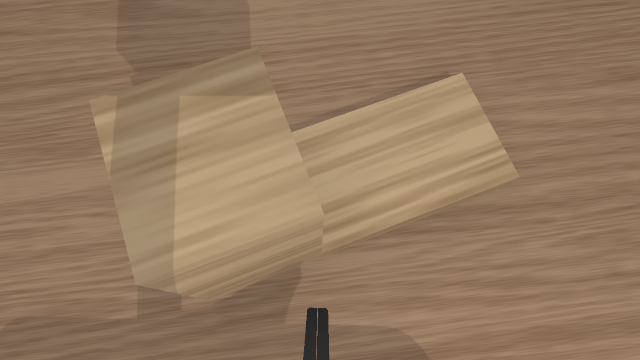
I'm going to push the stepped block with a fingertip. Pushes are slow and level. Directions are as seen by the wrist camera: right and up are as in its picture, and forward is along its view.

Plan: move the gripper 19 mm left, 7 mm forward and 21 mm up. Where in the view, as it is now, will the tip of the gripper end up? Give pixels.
(258, 245)

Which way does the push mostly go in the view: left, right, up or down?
up

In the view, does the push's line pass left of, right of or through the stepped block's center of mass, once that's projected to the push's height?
Left of it

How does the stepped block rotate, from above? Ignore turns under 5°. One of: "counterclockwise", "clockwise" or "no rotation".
clockwise

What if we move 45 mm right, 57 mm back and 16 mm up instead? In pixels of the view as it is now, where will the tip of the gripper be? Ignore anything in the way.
(560, 326)

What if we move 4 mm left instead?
(305, 316)

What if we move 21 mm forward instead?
(317, 298)

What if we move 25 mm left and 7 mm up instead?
(235, 294)

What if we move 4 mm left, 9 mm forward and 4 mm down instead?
(306, 321)

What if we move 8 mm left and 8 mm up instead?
(293, 291)
